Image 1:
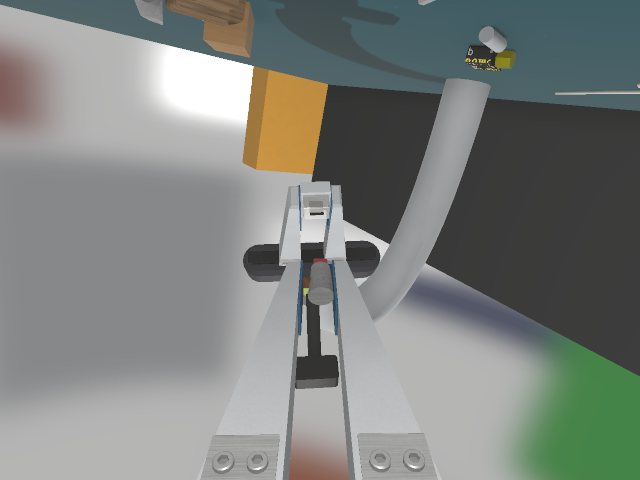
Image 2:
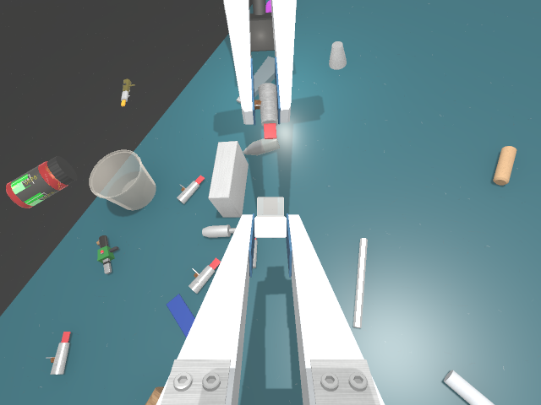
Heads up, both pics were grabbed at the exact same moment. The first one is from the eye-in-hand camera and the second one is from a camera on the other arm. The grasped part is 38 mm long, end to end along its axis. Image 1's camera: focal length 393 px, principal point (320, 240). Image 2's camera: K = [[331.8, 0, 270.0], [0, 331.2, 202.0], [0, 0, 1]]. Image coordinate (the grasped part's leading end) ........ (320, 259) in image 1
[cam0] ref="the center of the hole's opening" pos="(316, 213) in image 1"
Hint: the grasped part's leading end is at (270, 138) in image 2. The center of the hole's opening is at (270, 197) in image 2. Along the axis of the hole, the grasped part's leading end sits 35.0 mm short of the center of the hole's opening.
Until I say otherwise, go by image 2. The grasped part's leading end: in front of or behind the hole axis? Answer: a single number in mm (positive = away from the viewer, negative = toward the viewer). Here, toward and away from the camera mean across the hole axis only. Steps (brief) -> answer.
Image 2: leading end at (270, 138), hole at (270, 197)
Image 1: leading end at (320, 259), hole at (316, 213)
Let g be the gap along the axis, d the offset away from image 2's camera, and s the offset to the right in image 2
s ≈ 0.0 mm
In image 2 it looks 35.0 mm out along the axis: 1.0 g - 0.01 d = 35.0
In image 1 it looks 24.9 mm out along the axis: 0.68 g - 0.73 d + 0.05 s = 24.9
Solving: g = 35.0 mm, d = -1.5 mm
=> -1.5
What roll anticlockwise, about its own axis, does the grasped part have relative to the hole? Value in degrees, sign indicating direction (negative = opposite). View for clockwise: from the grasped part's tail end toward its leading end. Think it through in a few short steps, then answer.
Across its leading end, its midline runs from (264, 138) to (276, 138)
Matched to the hole, that would run from (264, 138) to (276, 138)
So it's rolled about 0°
=> 0
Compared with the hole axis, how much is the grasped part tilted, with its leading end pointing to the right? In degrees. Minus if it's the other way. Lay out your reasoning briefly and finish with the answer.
Leading end at (270, 138)
30 mm back along its center line: (268, 98)
If it were straight, that would be at (270, 88)
The difference has a component of 2.5 px to the left
At about 1.63 px/mm, that's 2.5 / 1.63 = 1.5 mm
Its tail end leans asin(1.5 / 30) = 3° that way, so its leading end points to the right
=> 3
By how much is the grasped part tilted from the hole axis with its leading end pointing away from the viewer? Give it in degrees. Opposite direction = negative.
-23
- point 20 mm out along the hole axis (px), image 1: (318, 237)
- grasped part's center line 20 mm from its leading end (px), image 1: (320, 277)
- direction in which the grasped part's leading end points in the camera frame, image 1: [-0.01, -0.39, 0.92]
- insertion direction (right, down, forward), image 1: [-0.06, -0.72, 0.69]
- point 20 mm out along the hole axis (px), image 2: (270, 164)
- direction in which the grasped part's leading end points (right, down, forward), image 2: [0.05, 0.92, -0.38]
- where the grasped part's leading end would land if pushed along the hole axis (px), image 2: (270, 197)
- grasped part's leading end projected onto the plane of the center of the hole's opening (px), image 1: (316, 215)
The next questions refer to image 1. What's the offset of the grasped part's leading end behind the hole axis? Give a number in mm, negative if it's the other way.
1.7
